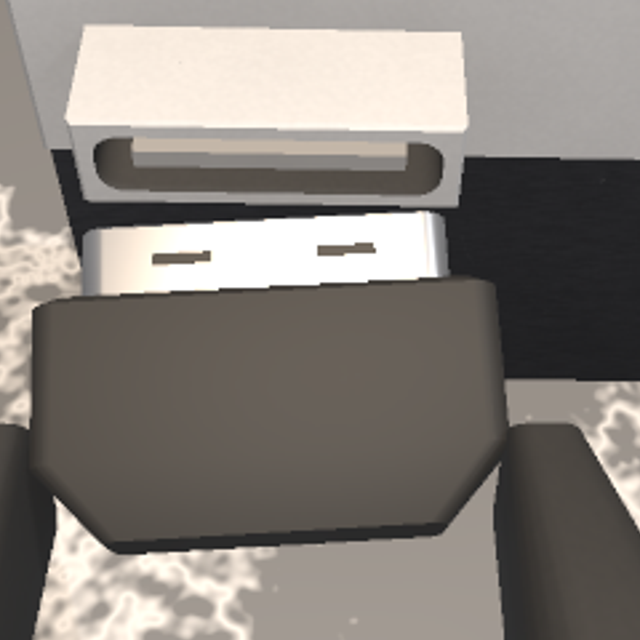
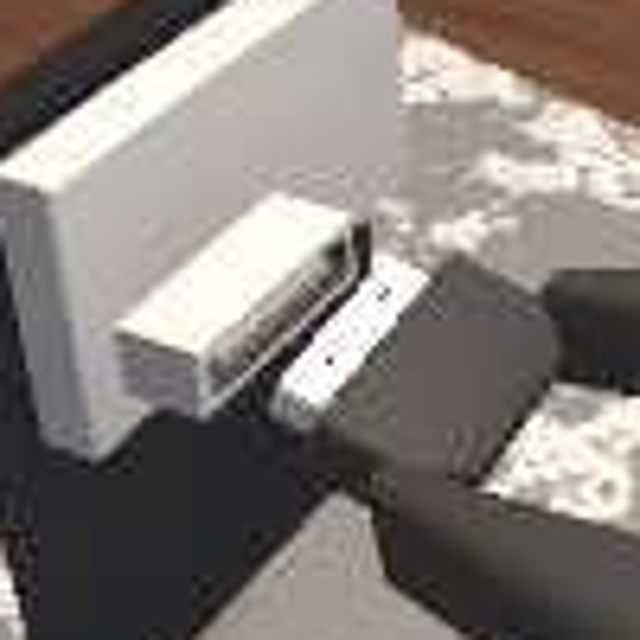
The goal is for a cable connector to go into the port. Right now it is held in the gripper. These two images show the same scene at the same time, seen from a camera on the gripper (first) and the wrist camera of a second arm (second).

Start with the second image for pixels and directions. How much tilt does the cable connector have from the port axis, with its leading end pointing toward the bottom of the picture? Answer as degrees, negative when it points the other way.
-11
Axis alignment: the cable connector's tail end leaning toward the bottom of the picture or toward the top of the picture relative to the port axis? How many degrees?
Down, 11 degrees
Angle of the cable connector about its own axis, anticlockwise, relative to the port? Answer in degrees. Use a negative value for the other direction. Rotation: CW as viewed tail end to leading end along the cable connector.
1
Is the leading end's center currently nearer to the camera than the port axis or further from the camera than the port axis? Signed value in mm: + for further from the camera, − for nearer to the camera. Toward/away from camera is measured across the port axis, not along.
0.0
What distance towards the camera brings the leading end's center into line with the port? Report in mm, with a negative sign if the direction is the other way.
0.0
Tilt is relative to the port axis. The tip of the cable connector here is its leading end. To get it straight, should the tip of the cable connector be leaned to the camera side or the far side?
Lean it 16° to the far side.
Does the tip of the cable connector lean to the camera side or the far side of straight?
It leans to the camera side, by 16°.
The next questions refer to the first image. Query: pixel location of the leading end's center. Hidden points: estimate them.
[264, 232]
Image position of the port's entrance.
[269, 167]
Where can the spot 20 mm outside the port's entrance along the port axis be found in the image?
[257, 343]
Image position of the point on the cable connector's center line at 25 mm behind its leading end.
[276, 516]
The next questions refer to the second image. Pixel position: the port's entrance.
[281, 314]
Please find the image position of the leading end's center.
[332, 330]
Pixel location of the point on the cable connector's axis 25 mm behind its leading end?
[501, 424]
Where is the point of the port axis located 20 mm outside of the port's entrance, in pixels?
[412, 355]
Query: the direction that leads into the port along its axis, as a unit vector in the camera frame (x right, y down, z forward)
[-0.91, -0.26, 0.33]
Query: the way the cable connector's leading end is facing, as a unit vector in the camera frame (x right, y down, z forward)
[-0.88, -0.47, 0.07]
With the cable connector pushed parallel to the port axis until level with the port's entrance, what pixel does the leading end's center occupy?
[281, 314]
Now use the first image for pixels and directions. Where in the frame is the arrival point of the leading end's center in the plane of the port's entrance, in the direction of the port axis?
[269, 167]
